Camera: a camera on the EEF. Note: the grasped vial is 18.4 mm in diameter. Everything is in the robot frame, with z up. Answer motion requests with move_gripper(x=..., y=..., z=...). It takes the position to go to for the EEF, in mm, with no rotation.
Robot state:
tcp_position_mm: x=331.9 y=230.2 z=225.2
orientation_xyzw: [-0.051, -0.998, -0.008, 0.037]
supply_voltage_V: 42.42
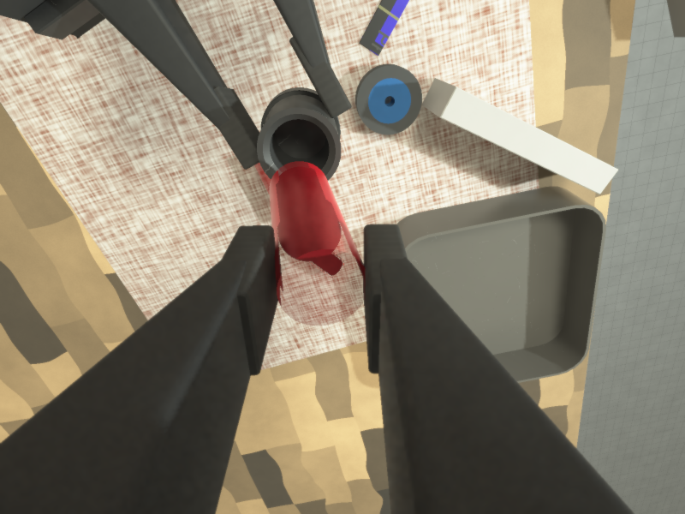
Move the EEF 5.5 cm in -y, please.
move_gripper(x=331.9, y=175.2, z=225.2)
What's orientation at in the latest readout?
[-0.051, -0.998, -0.008, 0.037]
